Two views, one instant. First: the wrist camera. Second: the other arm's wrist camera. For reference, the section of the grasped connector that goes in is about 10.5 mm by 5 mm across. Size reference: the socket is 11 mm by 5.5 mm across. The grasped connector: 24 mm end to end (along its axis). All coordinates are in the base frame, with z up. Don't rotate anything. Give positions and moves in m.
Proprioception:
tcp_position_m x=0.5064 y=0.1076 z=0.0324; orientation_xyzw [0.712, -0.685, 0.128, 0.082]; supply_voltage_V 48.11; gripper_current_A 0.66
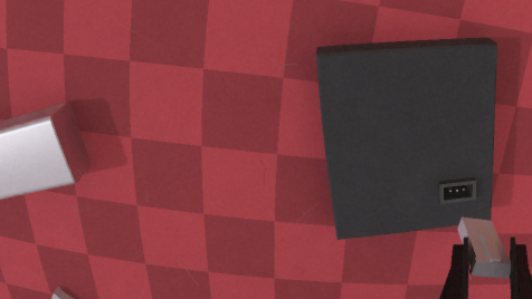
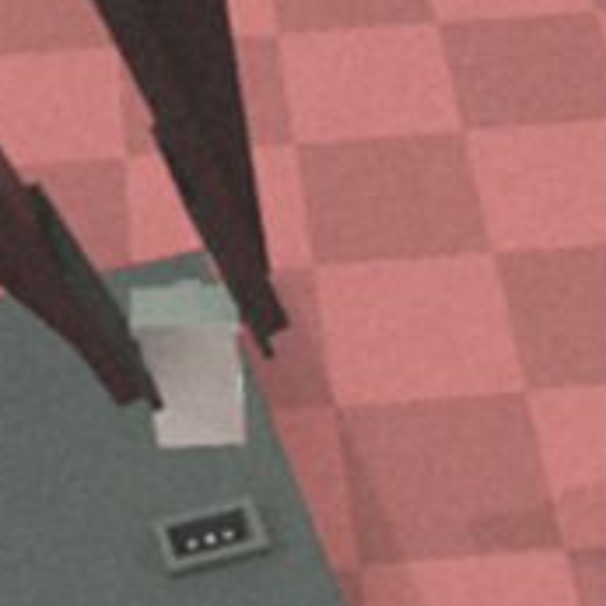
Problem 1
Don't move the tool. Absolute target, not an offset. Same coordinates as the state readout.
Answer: x=0.5064 y=0.1076 z=0.0324
